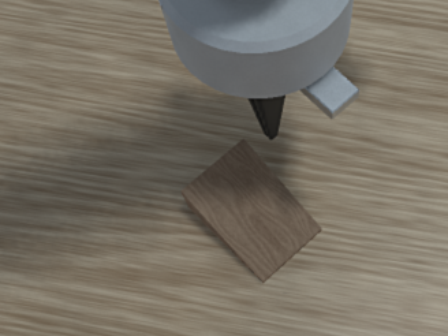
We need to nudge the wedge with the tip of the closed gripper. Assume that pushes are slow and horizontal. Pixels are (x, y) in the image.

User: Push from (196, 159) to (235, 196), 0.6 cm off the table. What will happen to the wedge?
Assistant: It slides along with almost no turn.
